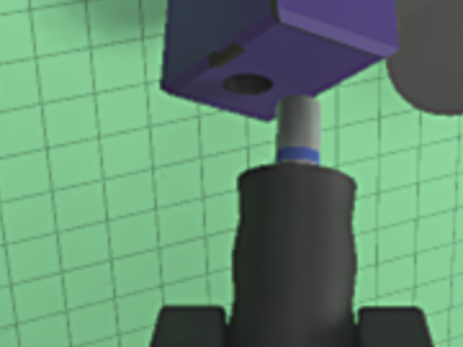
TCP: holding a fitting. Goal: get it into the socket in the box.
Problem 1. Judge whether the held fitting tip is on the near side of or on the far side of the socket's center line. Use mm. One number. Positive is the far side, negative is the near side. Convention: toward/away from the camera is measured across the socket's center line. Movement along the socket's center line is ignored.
+0.5
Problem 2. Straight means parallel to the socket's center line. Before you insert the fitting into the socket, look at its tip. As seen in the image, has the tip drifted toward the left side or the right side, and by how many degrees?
The right side, 2 degrees
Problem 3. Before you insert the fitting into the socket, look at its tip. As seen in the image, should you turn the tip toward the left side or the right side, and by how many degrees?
The left side, 2 degrees
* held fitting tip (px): (299, 103)
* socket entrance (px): (247, 84)
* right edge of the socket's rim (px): (271, 84)
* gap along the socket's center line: 3.0 mm
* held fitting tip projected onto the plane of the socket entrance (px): (299, 86)
